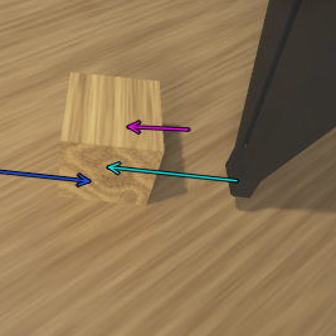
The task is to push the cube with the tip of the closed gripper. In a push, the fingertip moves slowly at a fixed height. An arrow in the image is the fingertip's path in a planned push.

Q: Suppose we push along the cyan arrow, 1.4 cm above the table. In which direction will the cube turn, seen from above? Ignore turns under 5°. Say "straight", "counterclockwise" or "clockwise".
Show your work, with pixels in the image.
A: The push goes from (237, 180) to (108, 167).
In the image, it goes mostly left.
The center of mass is at (108, 139). Projected to the push's height, it's at (107, 144).
The push's line passes below the center of mass.
Pushing left, below the center of mass, turns it clockwise.
Answer: clockwise
